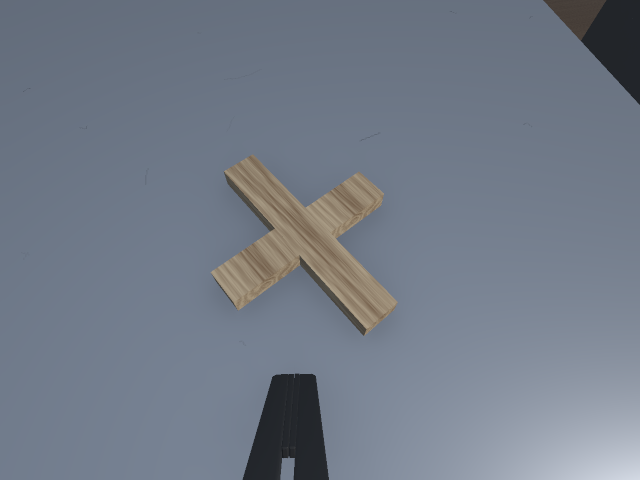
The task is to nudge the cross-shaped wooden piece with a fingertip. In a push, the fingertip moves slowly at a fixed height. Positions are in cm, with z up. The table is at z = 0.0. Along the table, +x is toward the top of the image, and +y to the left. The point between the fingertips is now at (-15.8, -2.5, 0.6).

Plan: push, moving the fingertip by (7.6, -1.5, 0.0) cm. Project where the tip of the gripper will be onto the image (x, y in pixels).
(327, 227)

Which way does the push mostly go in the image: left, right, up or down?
up

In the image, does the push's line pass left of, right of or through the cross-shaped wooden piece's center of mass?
Right of it

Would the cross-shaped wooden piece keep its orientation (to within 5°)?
No

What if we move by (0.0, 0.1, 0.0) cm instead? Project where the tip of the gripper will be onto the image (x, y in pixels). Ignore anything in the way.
(293, 377)
